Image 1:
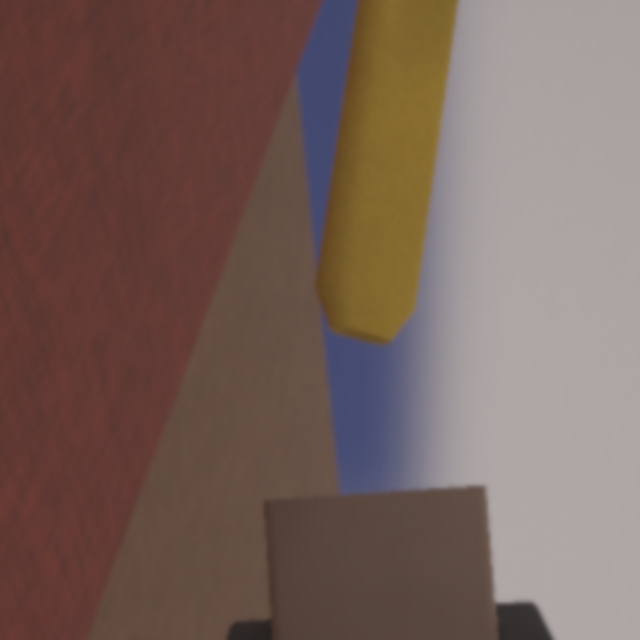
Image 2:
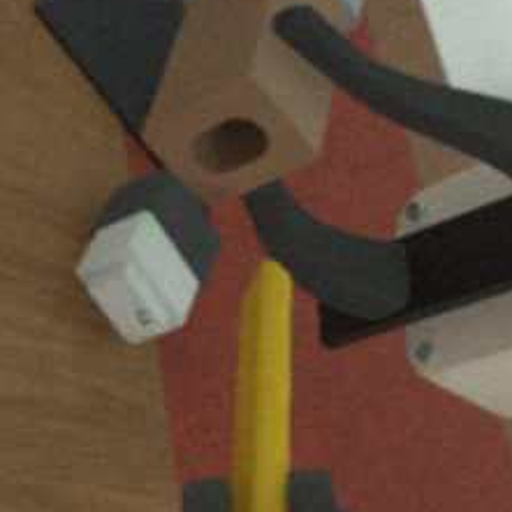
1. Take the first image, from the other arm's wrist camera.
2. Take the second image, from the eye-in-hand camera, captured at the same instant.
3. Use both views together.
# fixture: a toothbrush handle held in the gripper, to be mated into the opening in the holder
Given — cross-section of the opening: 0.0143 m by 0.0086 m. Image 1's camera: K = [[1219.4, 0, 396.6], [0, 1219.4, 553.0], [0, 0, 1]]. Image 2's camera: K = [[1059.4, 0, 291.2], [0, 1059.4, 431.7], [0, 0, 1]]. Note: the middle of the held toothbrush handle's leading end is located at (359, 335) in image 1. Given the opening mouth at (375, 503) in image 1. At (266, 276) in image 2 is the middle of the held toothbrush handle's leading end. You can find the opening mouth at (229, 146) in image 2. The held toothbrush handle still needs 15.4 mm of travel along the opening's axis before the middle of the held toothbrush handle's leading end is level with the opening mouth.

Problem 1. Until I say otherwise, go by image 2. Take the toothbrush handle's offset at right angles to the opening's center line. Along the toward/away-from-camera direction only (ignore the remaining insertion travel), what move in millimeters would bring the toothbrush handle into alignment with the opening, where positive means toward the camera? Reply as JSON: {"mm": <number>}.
{"mm": 10}
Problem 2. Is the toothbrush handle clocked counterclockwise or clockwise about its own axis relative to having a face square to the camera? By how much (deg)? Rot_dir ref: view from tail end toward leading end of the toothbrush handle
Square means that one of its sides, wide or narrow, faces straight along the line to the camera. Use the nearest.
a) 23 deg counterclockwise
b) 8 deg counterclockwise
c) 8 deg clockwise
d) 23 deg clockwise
d
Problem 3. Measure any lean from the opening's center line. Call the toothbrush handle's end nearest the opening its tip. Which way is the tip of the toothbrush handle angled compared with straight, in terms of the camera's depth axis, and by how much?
Away from the camera, 10°
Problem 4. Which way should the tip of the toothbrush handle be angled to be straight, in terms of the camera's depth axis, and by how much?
Toward the camera, 10°
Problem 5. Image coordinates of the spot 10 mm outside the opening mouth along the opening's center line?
(216, 189)
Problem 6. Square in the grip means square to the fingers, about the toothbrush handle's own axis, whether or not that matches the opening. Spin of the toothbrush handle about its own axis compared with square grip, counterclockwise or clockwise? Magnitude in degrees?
clockwise, 27 deg
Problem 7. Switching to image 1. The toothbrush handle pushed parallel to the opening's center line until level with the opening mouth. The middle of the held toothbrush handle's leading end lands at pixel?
(370, 484)
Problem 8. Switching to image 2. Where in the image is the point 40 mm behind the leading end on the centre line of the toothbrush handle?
(259, 467)
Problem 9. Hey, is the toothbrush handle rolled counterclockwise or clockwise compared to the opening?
counterclockwise
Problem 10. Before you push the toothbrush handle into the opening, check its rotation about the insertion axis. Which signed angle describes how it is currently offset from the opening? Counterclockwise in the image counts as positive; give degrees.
+28°
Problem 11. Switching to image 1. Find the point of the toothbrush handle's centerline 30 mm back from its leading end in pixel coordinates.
(400, 58)
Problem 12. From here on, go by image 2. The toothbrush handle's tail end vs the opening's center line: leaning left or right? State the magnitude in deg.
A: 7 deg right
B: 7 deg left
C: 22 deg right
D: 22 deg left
A
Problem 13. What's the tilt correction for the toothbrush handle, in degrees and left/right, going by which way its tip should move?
7° right
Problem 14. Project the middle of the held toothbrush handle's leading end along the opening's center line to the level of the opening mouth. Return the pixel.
(282, 208)
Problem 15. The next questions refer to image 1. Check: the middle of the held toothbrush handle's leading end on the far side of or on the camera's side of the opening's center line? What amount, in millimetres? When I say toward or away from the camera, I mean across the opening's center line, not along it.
camera's side, 15 mm
